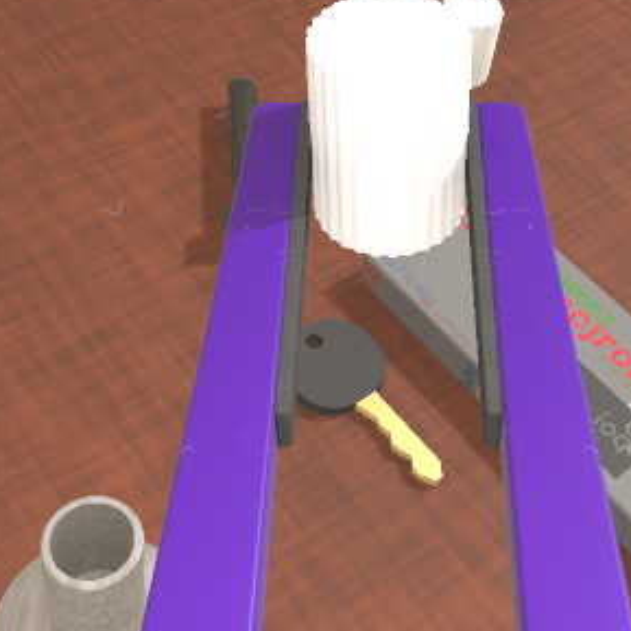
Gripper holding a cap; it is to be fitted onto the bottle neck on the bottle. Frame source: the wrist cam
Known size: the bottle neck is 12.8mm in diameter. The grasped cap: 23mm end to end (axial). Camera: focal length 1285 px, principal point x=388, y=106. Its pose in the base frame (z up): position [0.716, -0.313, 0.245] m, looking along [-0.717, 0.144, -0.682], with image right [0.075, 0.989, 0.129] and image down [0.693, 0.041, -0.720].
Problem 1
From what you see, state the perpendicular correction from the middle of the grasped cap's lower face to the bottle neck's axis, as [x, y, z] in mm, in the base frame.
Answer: [16.2, -33.0, 0.0]
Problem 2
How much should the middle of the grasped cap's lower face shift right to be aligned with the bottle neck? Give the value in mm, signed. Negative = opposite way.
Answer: -32.0
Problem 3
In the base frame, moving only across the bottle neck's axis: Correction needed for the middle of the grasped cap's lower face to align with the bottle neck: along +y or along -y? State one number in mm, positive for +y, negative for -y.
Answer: -33.0
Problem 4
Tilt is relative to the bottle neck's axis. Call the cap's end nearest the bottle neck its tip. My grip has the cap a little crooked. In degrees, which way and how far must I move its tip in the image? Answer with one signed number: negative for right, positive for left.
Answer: 7.3°
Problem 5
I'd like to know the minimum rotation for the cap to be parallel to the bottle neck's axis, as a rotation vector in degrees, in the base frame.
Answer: [-7, 6, 0]
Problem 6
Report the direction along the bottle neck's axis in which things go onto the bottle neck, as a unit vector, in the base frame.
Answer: [0.00, 0.00, -1.00]
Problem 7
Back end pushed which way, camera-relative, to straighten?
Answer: Toward the camera.
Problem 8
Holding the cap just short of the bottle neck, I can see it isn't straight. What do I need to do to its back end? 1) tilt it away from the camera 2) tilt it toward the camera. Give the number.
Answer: 2
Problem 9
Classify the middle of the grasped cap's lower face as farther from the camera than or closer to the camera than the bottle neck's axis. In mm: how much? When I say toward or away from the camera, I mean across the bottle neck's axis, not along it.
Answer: farther, 18.0 mm
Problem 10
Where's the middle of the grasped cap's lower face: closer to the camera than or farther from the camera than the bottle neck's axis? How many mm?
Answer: farther, 18.0 mm
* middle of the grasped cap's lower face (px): x=388, y=203
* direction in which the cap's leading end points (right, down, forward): [0.00, 0.78, 0.62]
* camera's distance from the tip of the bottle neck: 17.5 cm
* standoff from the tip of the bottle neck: 47.2 mm
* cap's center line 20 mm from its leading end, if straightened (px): x=414, y=74
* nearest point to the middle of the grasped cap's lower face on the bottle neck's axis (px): x=79, y=312
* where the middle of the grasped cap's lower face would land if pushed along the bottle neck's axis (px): x=344, y=430
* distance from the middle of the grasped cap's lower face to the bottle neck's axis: 36.7 mm
